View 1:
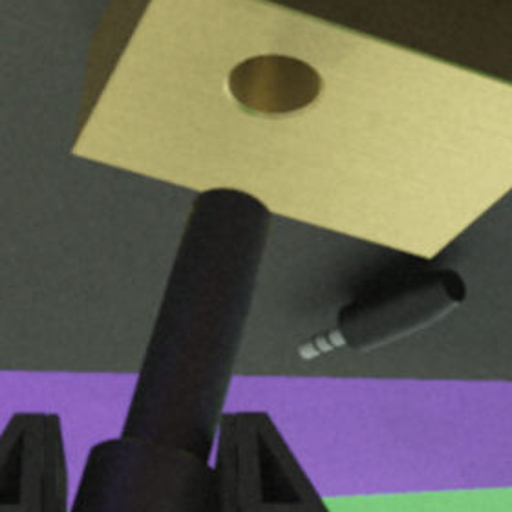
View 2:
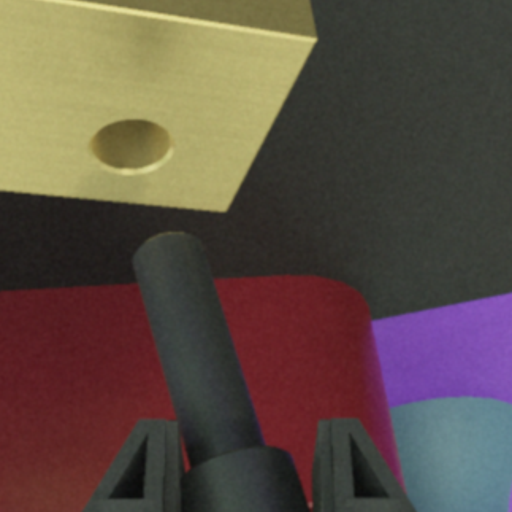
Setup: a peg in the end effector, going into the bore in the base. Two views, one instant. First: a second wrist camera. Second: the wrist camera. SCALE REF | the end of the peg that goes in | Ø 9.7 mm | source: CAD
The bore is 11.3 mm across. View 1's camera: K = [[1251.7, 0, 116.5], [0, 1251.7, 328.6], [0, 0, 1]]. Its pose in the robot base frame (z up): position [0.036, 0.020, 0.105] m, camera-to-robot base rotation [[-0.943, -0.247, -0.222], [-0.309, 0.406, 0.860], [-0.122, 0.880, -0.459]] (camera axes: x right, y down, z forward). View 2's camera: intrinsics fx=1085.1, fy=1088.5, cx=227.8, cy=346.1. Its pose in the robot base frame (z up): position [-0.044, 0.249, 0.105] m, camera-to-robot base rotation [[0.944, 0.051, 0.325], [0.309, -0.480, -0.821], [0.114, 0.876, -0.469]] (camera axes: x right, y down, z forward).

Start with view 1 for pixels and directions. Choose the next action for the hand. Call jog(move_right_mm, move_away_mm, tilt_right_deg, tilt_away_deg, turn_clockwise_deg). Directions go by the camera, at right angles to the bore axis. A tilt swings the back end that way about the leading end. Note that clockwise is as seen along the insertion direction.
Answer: jog(3.4, 0.1, 9, 0, 0)
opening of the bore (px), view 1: (273, 88)
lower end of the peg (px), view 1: (234, 208)
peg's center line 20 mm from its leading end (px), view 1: (190, 359)
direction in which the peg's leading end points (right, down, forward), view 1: [0.28, -0.86, 0.44]
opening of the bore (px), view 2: (131, 147)
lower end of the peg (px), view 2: (166, 250)
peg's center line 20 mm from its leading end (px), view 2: (204, 379)
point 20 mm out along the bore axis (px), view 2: (142, 266)
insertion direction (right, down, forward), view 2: [-0.11, -0.88, 0.47]
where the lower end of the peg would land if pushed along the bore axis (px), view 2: (155, 145)
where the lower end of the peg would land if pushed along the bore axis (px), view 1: (245, 85)
